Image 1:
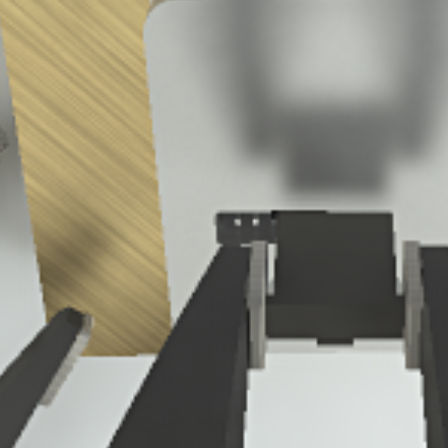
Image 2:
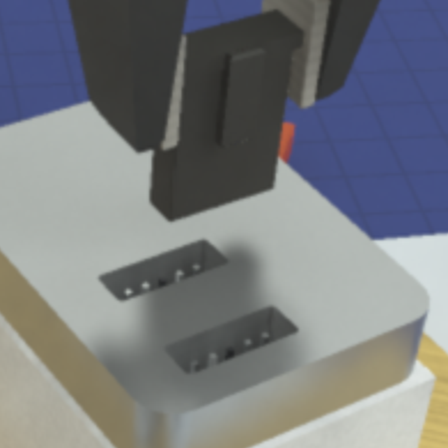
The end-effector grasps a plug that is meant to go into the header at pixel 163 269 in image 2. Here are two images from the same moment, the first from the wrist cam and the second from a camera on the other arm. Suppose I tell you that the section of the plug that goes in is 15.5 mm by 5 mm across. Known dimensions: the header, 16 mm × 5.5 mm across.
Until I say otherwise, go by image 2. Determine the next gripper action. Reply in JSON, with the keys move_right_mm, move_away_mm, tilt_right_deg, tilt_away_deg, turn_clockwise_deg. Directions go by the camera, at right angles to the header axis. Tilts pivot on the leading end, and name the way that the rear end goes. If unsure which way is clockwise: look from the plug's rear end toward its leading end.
{"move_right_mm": -5.0, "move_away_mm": -8.2, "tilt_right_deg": 0, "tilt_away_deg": 0, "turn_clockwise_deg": -1}
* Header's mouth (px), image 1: (272, 227)
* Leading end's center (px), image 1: (335, 226)
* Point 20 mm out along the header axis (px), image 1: (266, 312)
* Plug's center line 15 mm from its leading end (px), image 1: (335, 290)
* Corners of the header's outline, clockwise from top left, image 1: (214, 212), (329, 209), (330, 242), (217, 245)
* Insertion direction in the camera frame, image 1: [-0.02, -0.47, 0.88]
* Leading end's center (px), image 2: (212, 196)
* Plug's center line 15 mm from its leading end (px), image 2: (223, 88)
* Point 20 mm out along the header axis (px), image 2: (175, 127)
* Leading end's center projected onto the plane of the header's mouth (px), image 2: (208, 232)
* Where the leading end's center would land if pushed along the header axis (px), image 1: (335, 205)
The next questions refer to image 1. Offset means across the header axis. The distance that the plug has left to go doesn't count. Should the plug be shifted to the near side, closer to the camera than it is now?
No
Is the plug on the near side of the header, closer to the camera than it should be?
Yes
